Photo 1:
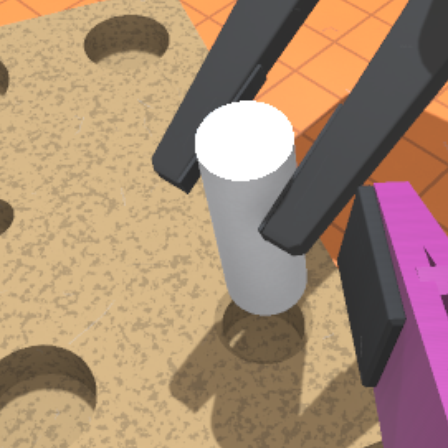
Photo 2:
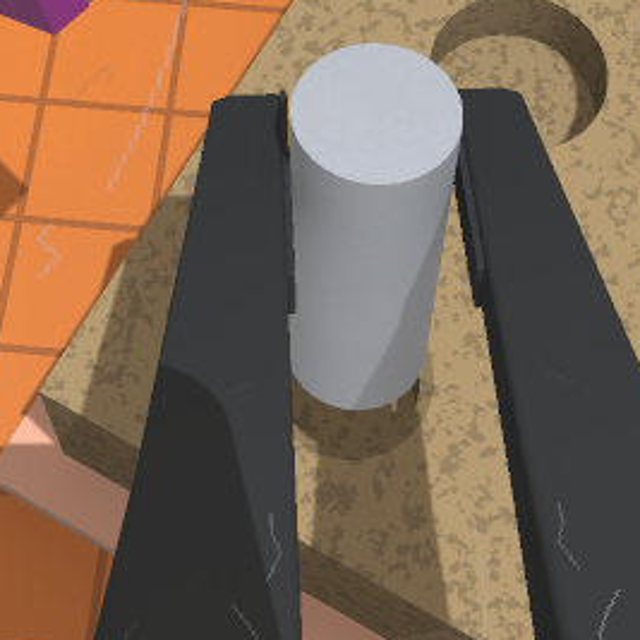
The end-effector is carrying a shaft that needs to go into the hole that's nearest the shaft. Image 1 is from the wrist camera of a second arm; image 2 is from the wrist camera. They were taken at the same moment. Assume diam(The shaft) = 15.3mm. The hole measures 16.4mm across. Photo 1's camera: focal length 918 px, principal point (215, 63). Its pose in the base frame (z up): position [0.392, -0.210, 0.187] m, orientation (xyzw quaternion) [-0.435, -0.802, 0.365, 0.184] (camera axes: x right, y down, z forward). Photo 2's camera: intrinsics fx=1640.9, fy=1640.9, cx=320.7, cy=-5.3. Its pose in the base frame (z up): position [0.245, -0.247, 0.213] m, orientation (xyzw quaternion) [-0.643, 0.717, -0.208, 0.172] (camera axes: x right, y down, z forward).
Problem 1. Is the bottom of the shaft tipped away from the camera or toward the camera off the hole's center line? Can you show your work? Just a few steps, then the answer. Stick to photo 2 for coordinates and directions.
Bottom at (356, 344)
30 mm back along its center line: (369, 193)
If it were straight, that would be at (368, 235)
The difference has a component of 43.0 px away from the camera
At about 9.88 px/mm, that's 43.0 / 9.88 = 4.4 mm
Its top leans asin(4.4 / 30) = 8° that way, so its bottom points toward the camera
Answer: Toward
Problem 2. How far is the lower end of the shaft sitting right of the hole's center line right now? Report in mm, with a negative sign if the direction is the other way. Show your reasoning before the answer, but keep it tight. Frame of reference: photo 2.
Bottom at (356, 344), hole at (350, 375)
Gap along the axis ≈ 12.8 mm
Pushed straight in, it lands at (351, 382)
Its miss has a component of 2.5 px right
Scale that way ≈ 8.7 px/mm
Offset = 2.5 / 8.7 = 0.3 mm
Answer: 0.3
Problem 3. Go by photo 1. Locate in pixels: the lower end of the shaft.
(266, 277)
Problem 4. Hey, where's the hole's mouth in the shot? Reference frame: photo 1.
(263, 319)
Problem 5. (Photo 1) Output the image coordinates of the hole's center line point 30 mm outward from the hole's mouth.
(265, 223)
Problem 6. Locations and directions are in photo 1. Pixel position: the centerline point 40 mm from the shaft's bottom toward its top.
(246, 152)
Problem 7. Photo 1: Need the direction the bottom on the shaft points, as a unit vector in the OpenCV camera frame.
[0.12, 0.67, 0.74]
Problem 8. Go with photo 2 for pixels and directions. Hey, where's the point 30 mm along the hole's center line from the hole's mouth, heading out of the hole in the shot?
(360, 278)
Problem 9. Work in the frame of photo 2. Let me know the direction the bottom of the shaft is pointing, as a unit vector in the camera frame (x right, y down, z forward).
[-0.03, 0.64, 0.77]
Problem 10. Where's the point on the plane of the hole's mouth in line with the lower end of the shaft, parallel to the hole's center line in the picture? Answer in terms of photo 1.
(265, 316)
